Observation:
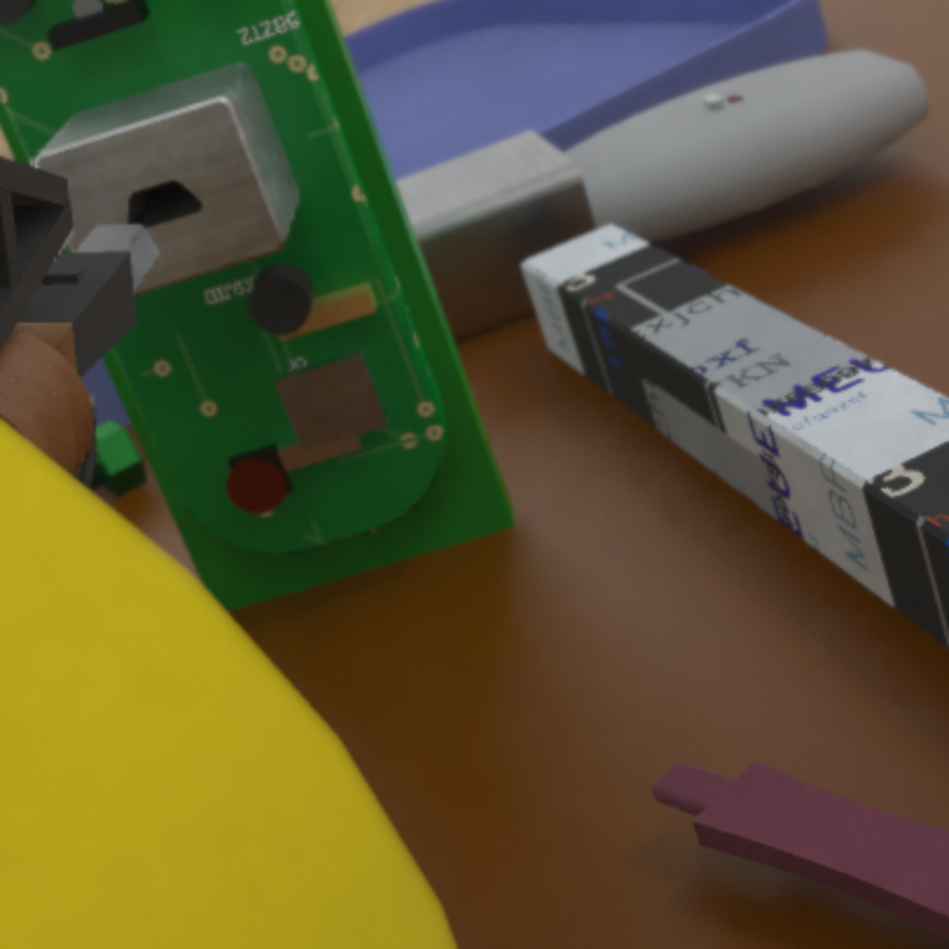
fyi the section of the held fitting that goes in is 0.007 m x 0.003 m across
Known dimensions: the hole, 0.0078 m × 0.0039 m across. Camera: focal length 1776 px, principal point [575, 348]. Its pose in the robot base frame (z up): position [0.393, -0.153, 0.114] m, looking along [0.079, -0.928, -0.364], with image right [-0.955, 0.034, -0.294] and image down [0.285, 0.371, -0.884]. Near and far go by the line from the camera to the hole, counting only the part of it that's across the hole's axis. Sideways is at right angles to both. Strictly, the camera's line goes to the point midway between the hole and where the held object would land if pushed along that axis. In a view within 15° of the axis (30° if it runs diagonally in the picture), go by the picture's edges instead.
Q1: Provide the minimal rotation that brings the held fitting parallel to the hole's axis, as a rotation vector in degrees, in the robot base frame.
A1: [-2, 0, 0]
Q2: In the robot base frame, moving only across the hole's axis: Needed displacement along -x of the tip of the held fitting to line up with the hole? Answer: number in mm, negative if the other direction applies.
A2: 2
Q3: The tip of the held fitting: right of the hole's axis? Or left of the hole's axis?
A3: left
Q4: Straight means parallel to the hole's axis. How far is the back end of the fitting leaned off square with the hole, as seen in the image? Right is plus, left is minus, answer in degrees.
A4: -1.7°
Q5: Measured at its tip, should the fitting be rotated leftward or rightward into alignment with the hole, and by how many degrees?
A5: Leftward, 1.7°
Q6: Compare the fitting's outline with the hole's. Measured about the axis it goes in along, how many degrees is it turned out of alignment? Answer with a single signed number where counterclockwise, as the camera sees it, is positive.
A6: -17.1 degrees
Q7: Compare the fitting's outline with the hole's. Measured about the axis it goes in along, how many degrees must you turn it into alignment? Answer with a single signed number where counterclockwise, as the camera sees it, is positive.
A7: +17.1 degrees
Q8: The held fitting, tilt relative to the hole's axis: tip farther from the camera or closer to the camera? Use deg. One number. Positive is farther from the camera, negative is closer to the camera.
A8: 1.4
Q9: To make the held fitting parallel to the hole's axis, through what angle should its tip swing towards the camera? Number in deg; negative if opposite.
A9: 1.4
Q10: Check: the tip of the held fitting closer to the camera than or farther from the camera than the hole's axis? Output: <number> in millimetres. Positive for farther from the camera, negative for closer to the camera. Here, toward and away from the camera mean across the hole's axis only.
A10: 2
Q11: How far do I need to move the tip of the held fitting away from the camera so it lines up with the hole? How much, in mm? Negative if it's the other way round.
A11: -2
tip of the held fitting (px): [121, 239]
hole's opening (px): [160, 204]
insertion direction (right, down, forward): [-0.04, -0.37, 0.93]
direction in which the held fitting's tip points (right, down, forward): [-0.03, -0.33, 0.94]
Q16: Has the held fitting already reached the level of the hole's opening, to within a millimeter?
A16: no
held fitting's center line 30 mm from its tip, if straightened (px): [47, 360]
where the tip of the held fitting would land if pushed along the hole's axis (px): [140, 209]
